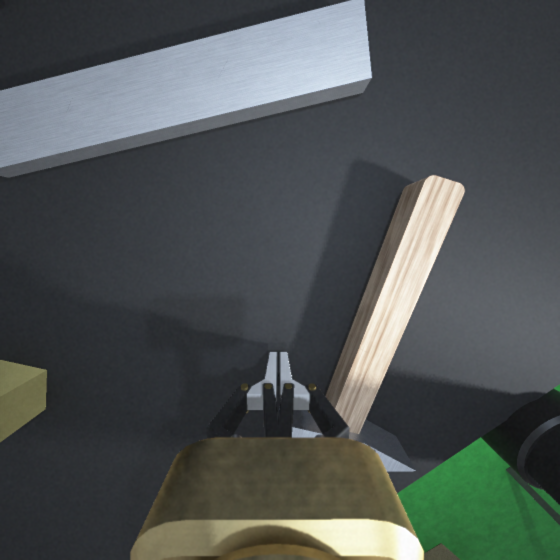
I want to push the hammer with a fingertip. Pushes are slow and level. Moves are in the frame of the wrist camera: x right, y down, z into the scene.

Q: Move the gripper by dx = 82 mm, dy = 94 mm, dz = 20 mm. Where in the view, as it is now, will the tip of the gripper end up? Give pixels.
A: (364, 449)

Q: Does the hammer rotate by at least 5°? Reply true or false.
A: true

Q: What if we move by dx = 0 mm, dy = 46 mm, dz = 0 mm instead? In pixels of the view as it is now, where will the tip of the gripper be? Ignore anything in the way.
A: (278, 412)

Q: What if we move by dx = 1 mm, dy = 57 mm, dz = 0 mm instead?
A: (279, 425)

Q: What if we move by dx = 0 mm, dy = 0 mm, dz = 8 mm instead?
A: (278, 354)

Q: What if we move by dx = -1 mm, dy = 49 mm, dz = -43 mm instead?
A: (276, 459)

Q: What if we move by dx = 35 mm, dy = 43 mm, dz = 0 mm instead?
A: (319, 408)

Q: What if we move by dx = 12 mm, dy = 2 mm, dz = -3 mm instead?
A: (292, 362)
